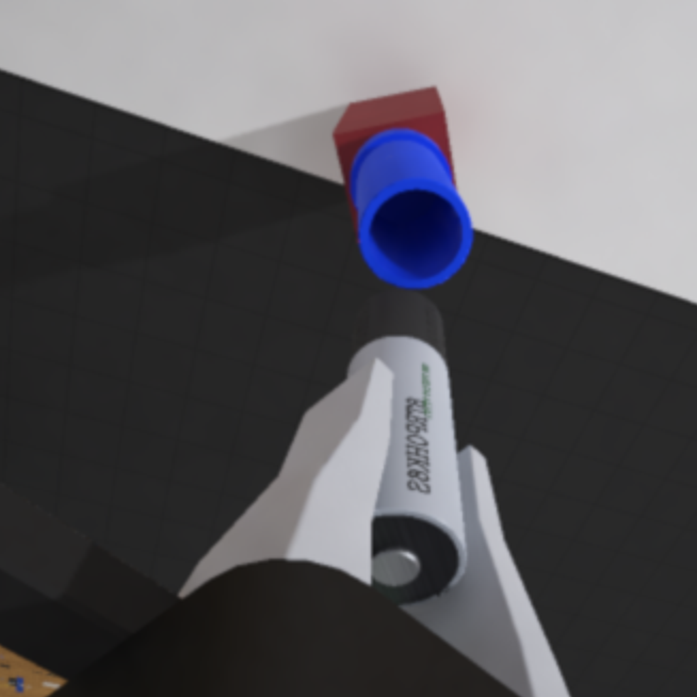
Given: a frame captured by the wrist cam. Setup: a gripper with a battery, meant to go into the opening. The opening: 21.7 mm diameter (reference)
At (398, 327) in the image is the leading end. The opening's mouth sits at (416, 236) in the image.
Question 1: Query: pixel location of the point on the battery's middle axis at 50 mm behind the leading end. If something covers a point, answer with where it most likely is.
(396, 469)
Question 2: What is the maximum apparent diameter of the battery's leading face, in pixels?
88 px
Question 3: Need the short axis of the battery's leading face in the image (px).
76 px
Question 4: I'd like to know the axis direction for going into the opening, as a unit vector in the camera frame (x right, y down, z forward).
[-0.08, -0.45, 0.89]
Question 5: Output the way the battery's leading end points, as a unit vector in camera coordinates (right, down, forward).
[-0.01, -0.51, 0.86]
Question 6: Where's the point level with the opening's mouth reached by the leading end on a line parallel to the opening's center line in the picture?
(397, 320)
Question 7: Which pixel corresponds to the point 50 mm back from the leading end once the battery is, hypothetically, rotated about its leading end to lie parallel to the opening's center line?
(417, 454)
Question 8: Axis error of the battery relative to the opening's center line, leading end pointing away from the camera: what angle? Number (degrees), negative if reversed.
-3
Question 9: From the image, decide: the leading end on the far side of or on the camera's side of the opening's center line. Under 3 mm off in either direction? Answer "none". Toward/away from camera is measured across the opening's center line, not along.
Far side
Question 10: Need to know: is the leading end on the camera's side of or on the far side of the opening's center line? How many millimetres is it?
Far side, 20.0 mm
